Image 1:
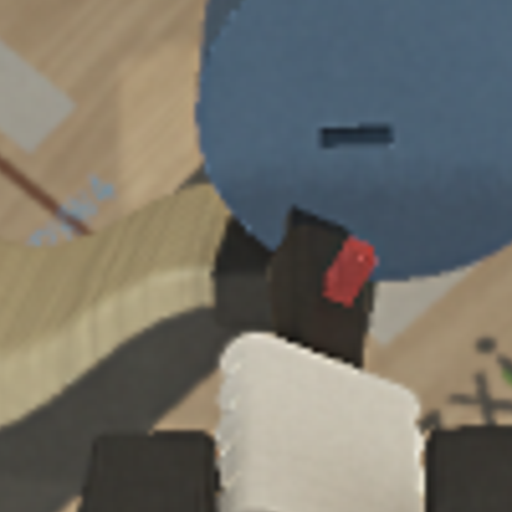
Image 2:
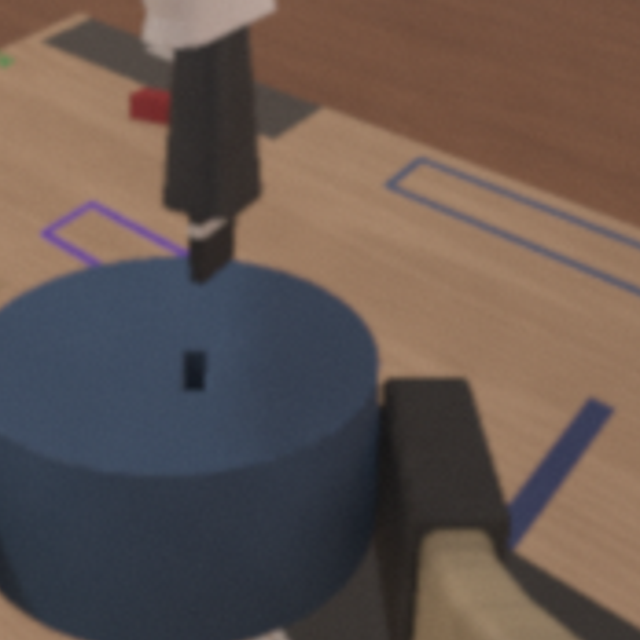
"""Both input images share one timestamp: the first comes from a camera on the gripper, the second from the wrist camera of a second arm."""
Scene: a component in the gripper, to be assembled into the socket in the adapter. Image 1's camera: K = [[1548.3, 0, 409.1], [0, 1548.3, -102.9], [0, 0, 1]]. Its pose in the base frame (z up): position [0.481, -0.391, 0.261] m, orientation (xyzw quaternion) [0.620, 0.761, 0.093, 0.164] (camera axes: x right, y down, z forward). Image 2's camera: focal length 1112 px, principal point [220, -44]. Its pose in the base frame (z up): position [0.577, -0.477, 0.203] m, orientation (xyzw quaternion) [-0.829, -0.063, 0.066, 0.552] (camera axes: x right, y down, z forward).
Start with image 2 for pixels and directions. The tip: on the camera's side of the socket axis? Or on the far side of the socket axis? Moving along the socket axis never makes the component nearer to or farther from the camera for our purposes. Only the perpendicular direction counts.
camera's side
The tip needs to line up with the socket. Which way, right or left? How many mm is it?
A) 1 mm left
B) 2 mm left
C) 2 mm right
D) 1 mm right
B
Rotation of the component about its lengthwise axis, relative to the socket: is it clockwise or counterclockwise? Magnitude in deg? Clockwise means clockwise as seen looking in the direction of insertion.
clockwise, 28°
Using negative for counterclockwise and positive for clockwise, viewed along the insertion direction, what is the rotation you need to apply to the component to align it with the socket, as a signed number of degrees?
-28°
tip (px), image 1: [318, 222]
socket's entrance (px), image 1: [355, 137]
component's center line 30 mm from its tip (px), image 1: [322, 462]
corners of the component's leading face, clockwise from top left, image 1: [291, 205], [351, 229], [344, 240], [284, 216]
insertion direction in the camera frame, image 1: [-0.08, -0.38, 0.92]
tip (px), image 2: [213, 269]
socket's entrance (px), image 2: [194, 367]
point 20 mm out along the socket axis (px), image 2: [194, 158]
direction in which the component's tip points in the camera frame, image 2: [0.00, 0.98, 0.19]
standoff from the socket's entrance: 11 mm
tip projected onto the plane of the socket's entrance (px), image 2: [213, 392]
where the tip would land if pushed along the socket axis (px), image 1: [314, 154]
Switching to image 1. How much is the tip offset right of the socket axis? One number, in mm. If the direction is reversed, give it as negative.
-4
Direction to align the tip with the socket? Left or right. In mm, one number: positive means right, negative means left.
4
